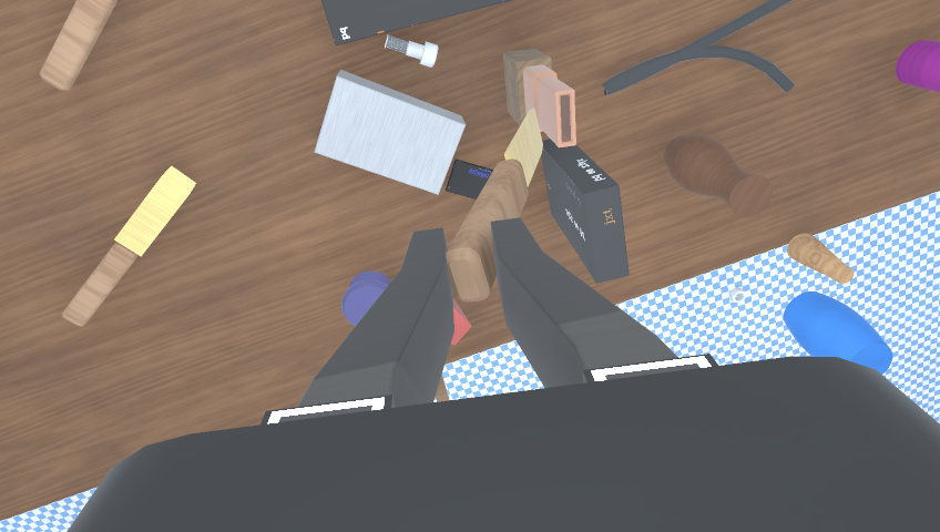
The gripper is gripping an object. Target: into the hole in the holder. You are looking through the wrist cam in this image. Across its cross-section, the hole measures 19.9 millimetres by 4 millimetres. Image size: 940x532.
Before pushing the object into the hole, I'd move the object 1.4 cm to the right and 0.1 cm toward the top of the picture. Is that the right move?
No. Tilt the object's tail end 20° to the right and 3° toward the top of the picture, pivoting on its tip. Turn it 9° clockwise, as seen from its tail end. Then make that move, and slide it straight in.

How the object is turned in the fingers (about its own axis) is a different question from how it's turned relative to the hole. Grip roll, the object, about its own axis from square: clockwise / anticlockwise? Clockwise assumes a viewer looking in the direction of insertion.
Anticlockwise
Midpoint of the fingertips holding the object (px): (471, 255)
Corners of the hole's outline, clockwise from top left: (560, 96), (569, 94), (571, 141), (562, 142)
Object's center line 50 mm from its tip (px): (518, 167)
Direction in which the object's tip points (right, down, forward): [0.23, -0.48, 0.85]
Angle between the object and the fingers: 17°
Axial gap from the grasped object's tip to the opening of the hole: 0.7 cm
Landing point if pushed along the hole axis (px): (534, 122)
